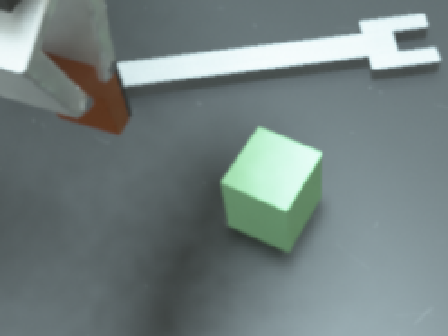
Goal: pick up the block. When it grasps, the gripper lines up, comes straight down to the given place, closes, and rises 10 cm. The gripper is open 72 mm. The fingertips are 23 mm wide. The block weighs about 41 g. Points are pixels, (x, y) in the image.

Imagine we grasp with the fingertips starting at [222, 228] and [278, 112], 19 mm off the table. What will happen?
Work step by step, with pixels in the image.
Way in: clear.
The fingers overlap it by 20 mm from their tips.
Width at the pads: 36 mm
Once gripped, the pads press on it about 5° from head-on.
Weight: about 41 g
Center of mass: [273, 190], 13 mm horizontally from the middle of where it's gripped
The pads can hold that.
Answer: It's held firmly, and lifts cleanly.
